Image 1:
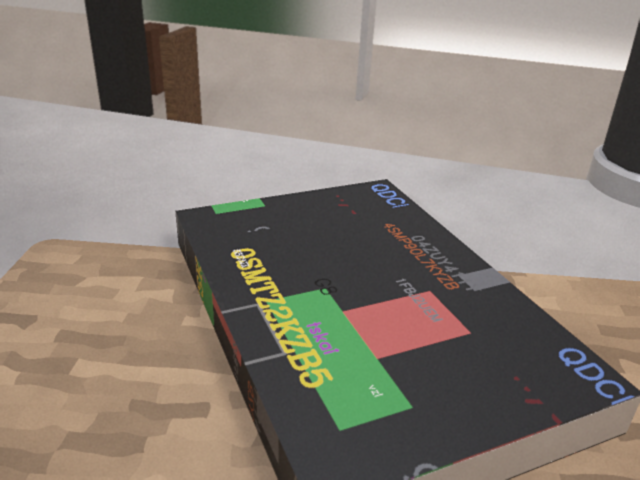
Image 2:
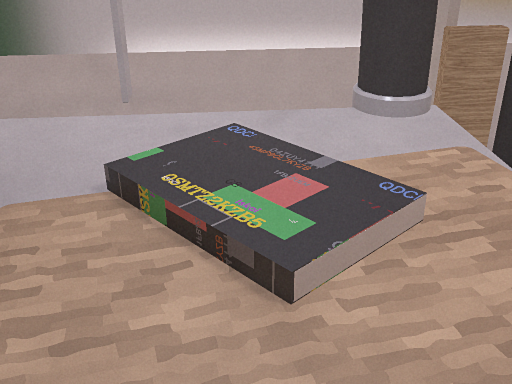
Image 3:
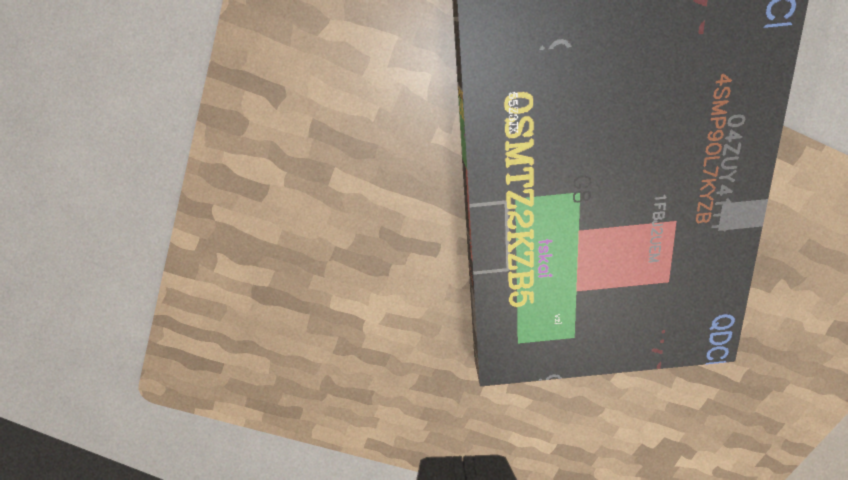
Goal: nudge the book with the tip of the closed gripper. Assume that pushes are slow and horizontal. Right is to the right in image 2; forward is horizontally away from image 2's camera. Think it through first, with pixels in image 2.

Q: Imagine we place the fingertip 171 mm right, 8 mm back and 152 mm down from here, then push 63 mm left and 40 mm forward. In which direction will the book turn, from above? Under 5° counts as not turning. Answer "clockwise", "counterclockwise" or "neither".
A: Center of mass: (255, 190)
Path: (419, 235) to (315, 207)
The line of the push goes through the center of mass.
That leaves almost no lever to turn it.
Answer: neither
